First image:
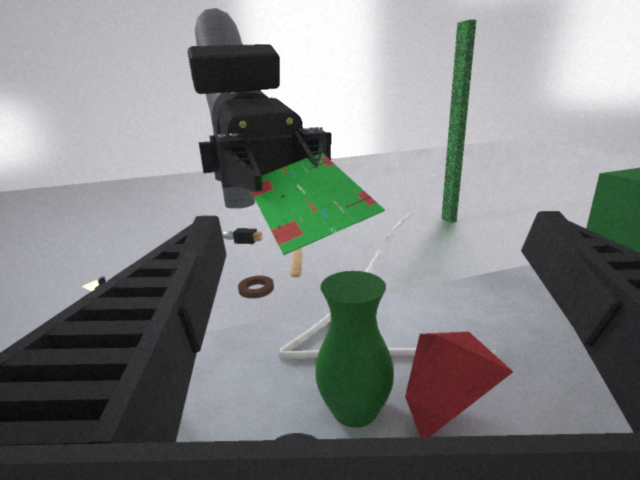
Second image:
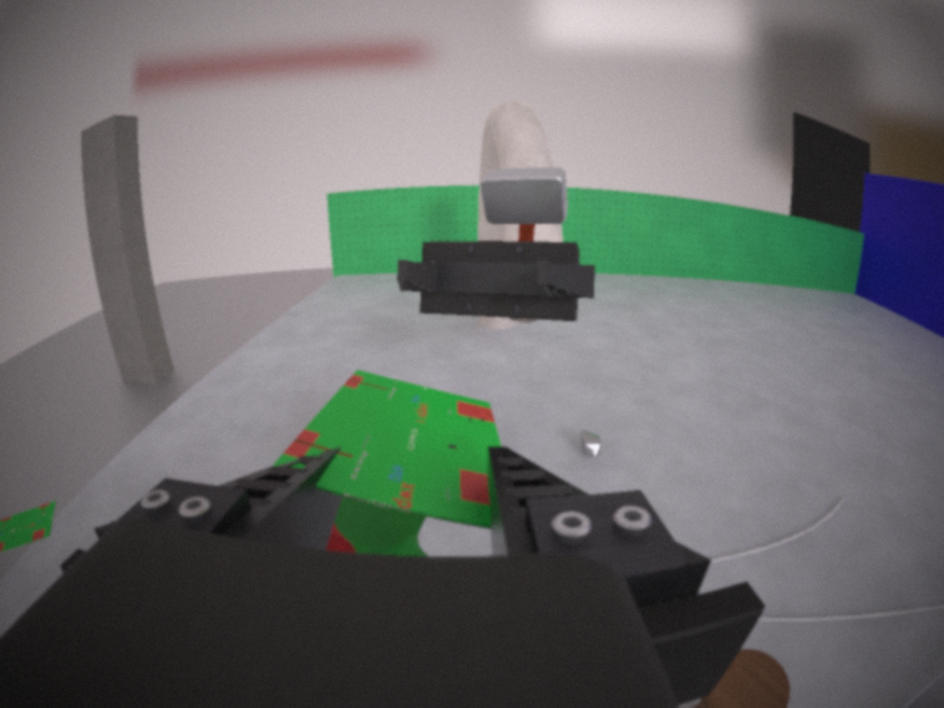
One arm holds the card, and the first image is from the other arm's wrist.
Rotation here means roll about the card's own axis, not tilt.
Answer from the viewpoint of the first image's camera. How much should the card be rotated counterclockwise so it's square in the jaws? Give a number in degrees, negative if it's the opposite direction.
-15.6
